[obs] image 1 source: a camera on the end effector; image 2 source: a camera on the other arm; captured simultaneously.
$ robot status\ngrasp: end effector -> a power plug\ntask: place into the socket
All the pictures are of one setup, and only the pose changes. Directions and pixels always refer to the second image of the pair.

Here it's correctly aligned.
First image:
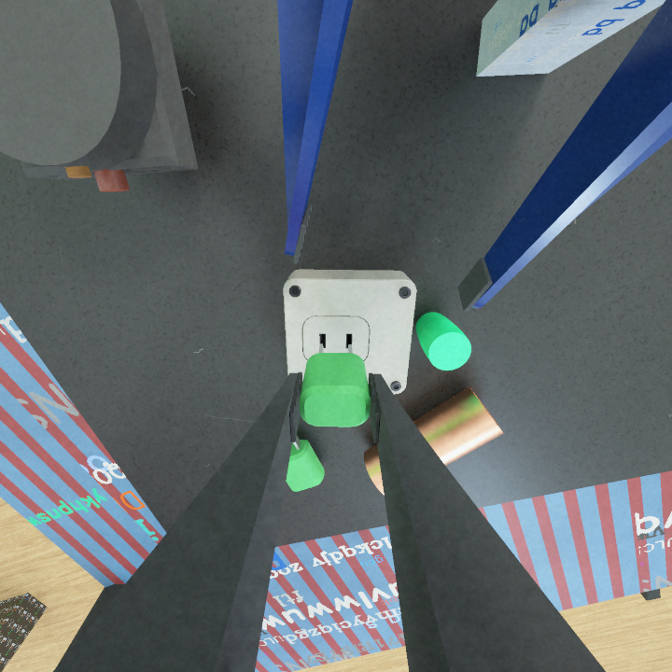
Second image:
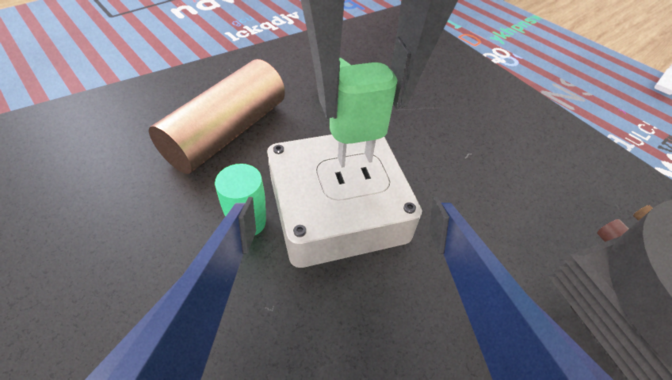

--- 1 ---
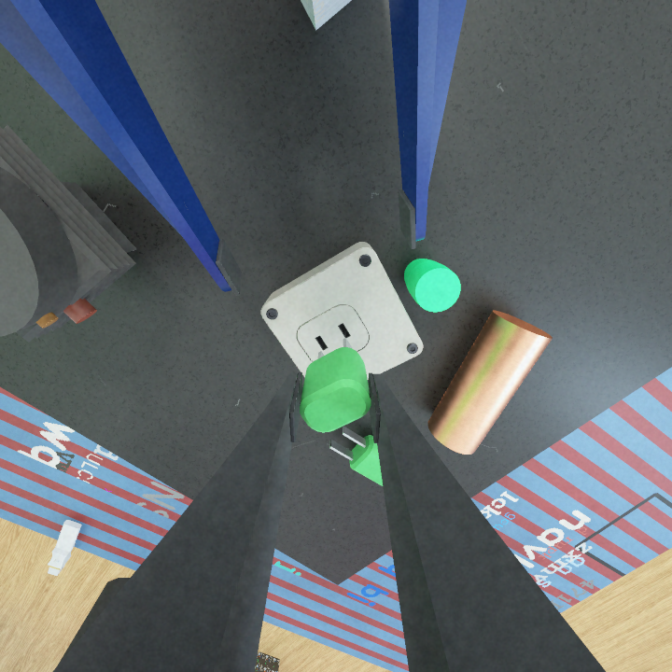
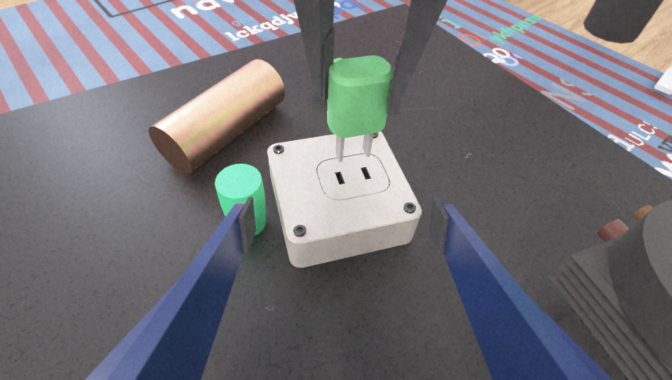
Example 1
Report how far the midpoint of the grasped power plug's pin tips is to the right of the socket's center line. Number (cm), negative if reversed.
-0.1
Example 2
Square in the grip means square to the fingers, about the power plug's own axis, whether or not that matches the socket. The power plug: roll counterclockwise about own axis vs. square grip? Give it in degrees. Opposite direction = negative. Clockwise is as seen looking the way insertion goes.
31

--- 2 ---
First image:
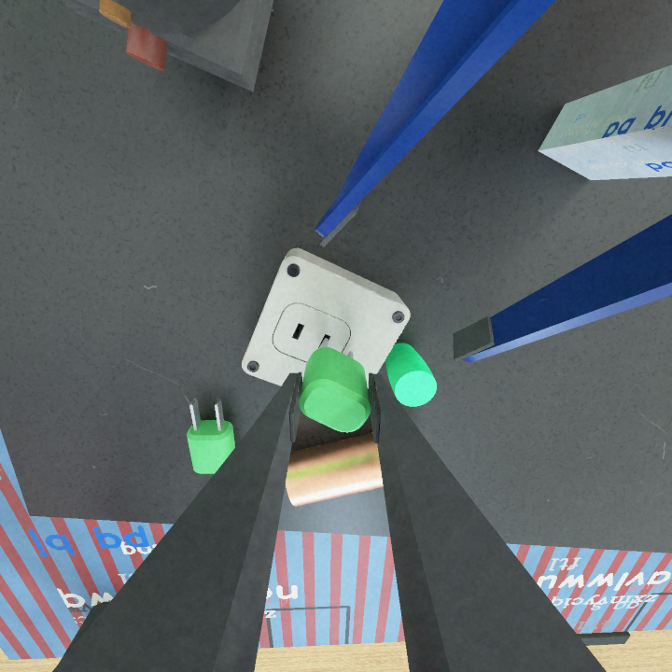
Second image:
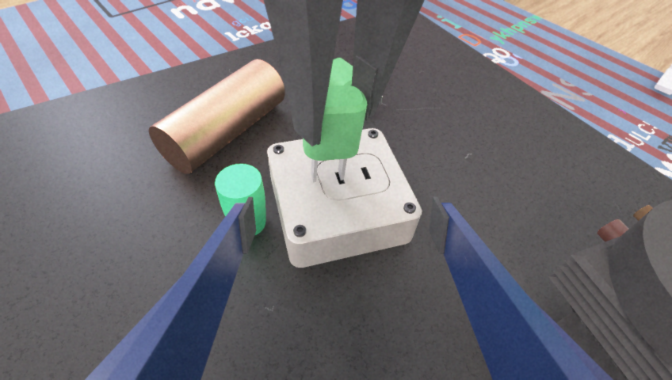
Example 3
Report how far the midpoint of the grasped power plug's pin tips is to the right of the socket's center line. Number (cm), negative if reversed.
-1.2
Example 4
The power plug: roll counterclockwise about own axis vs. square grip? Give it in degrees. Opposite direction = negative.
-29
